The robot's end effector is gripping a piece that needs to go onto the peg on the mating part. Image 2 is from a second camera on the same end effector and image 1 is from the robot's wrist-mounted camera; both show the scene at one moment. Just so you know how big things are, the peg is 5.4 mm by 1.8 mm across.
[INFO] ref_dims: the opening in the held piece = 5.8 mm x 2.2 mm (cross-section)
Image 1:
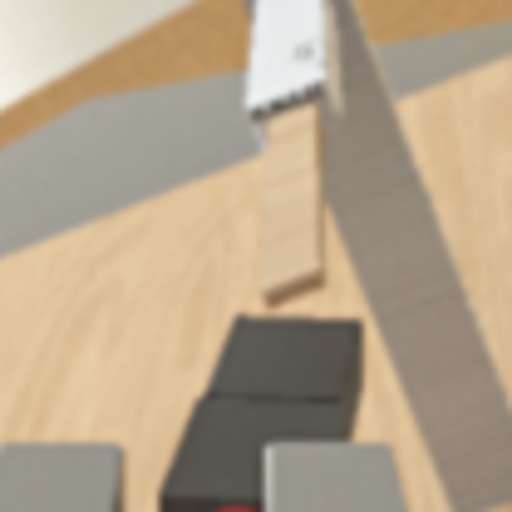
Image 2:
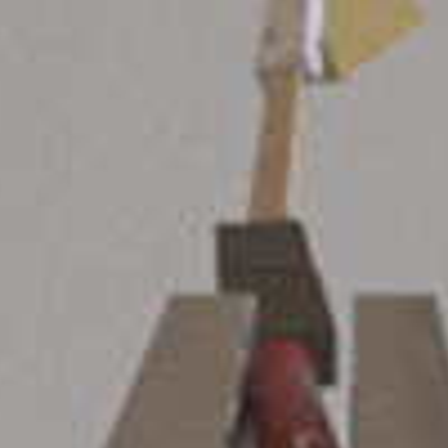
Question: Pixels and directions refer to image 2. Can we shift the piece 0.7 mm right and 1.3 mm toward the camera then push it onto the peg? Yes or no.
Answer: No. That move goes the wrong way. Swing the piece's tail end 5.7° left and 3.5° away from the camera, pivoting on its leading end. Turn it 22.2° counterclockwise, as seen from its tail end. Move the piece 0.7 mm right and 1.3 mm away from the camera. Then guide it straight on.
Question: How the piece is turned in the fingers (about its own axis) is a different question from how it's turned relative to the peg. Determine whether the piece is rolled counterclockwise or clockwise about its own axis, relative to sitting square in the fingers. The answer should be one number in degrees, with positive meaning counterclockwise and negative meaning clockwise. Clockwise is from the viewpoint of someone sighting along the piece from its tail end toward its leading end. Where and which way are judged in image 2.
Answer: 0.2
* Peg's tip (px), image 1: [292, 291]
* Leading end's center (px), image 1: [298, 355]
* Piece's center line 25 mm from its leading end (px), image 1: [258, 484]
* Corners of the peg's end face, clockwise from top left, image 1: [265, 296], [315, 276], [319, 286], [269, 306]
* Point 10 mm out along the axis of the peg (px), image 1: [292, 327]
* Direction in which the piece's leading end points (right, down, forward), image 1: [0.12, -0.39, 0.91]
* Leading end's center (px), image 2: [259, 248]
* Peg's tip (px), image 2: [268, 221]
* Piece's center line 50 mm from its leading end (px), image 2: [293, 432]
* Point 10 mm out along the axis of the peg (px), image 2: [264, 251]
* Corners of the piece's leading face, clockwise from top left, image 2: [213, 222], [303, 218], [303, 273], [215, 276]
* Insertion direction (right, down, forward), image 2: [-0.01, -0.40, 0.92]
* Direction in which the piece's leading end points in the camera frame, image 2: [-0.12, -0.35, 0.93]
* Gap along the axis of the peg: 12.6 mm
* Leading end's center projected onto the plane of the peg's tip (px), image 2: [264, 210]
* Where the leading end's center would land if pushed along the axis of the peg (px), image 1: [298, 308]
